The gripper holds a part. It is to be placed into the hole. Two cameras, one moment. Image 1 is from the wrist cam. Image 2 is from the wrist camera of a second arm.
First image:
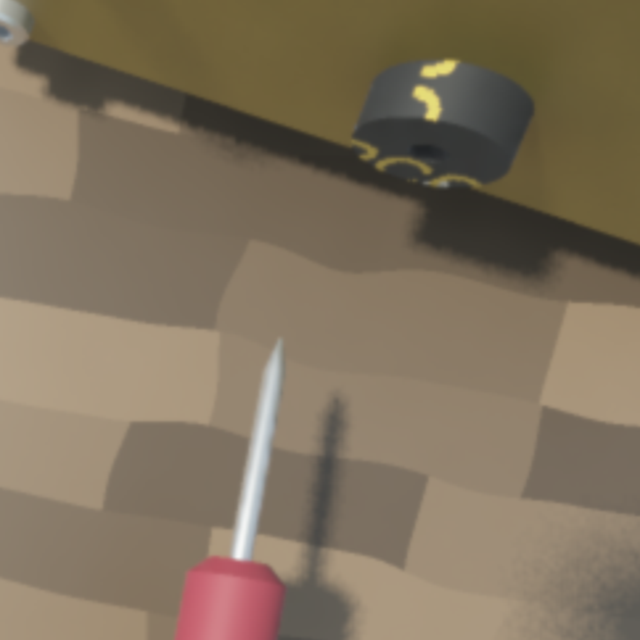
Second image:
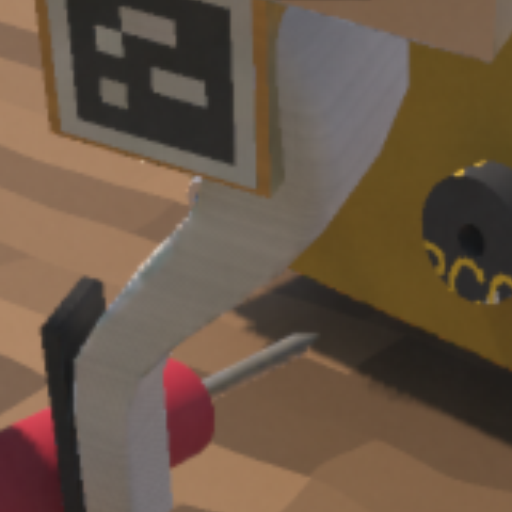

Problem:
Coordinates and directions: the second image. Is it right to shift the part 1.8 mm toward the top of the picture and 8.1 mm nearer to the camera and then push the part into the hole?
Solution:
No. Tilt the part's rear end 12° further from the camera, pivoting on its tip. Then make that move, and guide it straight in.
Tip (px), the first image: (280, 338)
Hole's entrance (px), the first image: (428, 153)
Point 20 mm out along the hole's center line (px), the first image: (345, 357)
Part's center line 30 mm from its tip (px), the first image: (229, 618)
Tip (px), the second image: (317, 335)
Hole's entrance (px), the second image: (471, 240)
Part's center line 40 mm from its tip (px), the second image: (81, 453)
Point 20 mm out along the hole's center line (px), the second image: (347, 301)
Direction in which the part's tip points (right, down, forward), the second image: [0.50, -0.42, 0.76]
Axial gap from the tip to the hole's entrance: 19.0 mm
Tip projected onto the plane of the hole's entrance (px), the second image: (432, 278)
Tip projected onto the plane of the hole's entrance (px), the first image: (352, 158)
